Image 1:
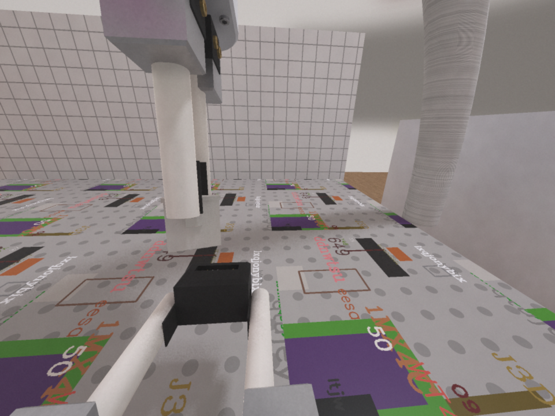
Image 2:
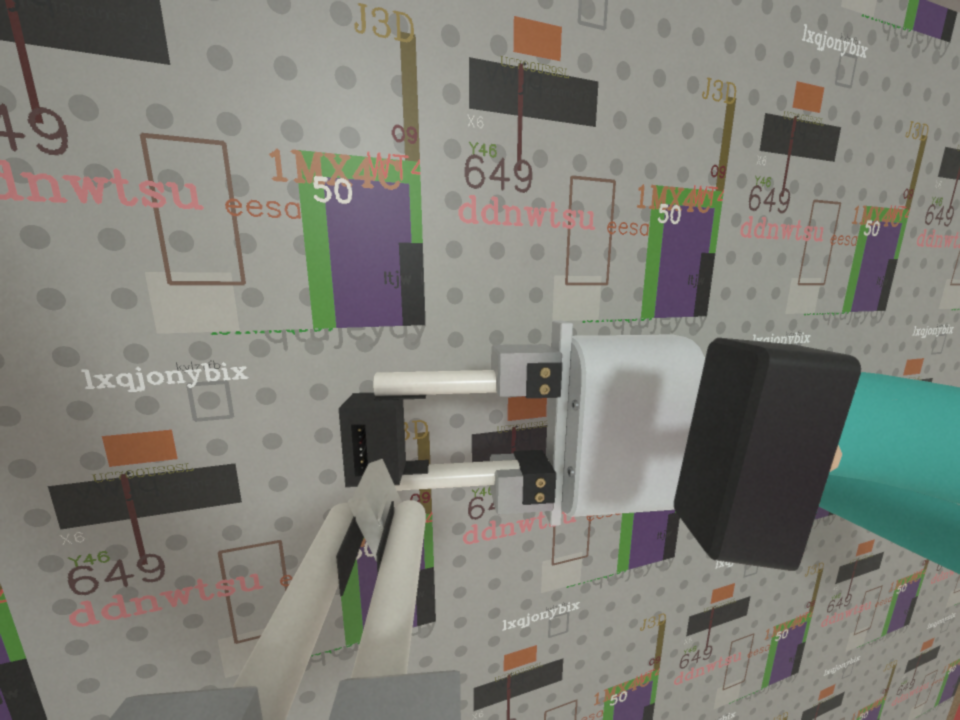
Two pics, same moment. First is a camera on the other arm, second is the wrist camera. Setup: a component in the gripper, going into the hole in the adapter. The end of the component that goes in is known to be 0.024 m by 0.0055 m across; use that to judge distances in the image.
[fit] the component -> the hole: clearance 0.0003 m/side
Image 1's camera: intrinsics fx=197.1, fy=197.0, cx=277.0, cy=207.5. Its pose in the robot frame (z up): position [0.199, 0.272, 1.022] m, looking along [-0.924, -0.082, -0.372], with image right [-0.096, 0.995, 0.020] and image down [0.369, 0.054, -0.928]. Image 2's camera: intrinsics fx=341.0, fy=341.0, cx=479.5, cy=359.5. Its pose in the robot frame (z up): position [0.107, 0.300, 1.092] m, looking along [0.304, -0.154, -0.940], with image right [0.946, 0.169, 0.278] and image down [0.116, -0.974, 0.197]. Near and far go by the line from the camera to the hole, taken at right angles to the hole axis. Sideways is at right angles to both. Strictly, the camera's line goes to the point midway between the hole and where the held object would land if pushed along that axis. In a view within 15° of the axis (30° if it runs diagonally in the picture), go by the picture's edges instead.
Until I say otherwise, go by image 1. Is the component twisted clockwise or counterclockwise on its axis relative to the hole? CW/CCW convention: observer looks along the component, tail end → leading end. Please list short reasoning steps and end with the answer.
Across its leading end, its midline runs from (168, 251) to (220, 243)
Matched to the hole, that would run from (170, 248) to (220, 246)
So it's rolled about 19° counterclockwise
Final answer: counterclockwise
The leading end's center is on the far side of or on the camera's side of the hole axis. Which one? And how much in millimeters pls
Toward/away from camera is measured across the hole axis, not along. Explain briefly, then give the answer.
Image 1: leading end at (195, 247), hole at (217, 267)
Image 2: leading end at (387, 486), hole at (359, 450)
Let g be the gap along the axis, d the offset away from image 1's camera, and s the offset to the right in image 1
s ≈ -10.4 mm
In image 1 it looks 11.1 mm out along the axis: 0.9 g + 0.43 d + 0.02 s = 11.1
In image 2 it looks 16.3 mm across the axis (right is positive): -0.68 d - 0.73 s = 16.3
Solving: g = 18.7 mm, d = -12.8 mm
Final answer: camera's side, 12.8 mm
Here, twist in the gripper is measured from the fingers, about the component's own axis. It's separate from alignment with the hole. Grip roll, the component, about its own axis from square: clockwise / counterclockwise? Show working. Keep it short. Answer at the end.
Across its leading end, its midline runs from (168, 251) to (220, 243)
Square in the fingers, that would run from (170, 248) to (220, 246)
So it's rolled about 19° counterclockwise
Final answer: counterclockwise
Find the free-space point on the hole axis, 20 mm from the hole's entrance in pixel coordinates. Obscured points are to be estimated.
(215, 235)
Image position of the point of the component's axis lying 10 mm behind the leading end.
(194, 228)
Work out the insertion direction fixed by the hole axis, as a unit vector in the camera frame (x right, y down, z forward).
[0.00, 0.98, 0.17]
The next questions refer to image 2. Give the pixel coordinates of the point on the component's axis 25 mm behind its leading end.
(372, 531)
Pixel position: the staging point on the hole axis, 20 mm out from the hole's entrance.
(345, 475)
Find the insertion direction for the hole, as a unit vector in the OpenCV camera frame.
[-0.07, -0.21, 0.98]
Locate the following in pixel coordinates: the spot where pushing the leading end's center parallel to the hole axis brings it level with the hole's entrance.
(395, 462)
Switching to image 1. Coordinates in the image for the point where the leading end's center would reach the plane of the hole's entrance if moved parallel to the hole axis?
(198, 281)
